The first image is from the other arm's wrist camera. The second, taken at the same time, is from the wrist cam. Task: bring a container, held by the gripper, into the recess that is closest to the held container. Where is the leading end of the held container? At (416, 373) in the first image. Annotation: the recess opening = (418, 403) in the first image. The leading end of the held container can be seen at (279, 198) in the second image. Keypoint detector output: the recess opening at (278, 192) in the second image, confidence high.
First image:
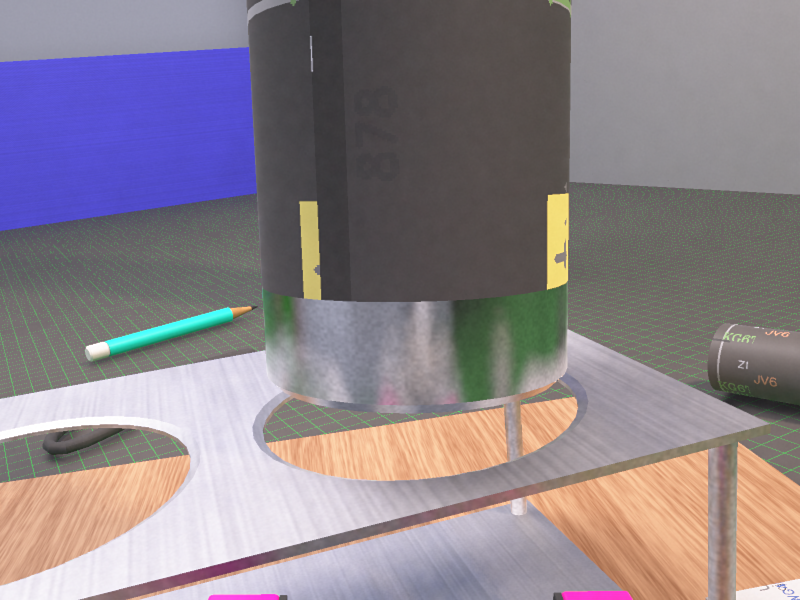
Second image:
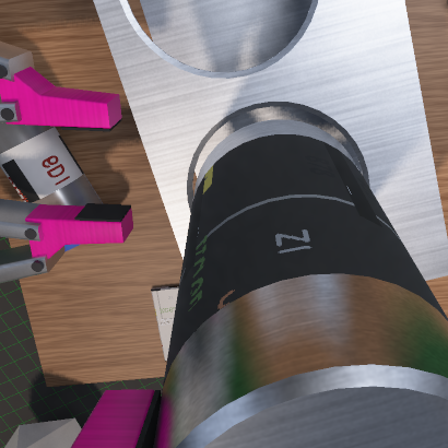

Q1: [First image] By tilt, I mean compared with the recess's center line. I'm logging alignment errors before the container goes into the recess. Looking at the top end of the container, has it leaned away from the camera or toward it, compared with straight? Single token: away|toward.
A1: away
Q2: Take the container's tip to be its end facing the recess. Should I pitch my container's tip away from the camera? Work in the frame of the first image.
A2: Yes.
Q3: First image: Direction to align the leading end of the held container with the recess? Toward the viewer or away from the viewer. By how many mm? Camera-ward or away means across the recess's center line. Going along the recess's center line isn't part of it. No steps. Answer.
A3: toward, 0.2 mm
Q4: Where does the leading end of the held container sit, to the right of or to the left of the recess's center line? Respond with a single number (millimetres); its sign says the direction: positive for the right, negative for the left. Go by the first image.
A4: 0.2
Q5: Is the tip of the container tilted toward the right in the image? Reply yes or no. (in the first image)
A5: no
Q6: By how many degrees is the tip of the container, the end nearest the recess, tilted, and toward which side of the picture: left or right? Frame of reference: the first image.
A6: 4° to the left
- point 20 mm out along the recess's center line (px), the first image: (409, 311)
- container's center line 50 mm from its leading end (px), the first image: (411, 125)
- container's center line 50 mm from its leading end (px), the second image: (292, 267)
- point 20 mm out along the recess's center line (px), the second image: (278, 210)
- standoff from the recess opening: 6.6 mm
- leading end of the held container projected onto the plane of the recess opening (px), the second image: (279, 193)
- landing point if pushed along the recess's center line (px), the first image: (419, 403)
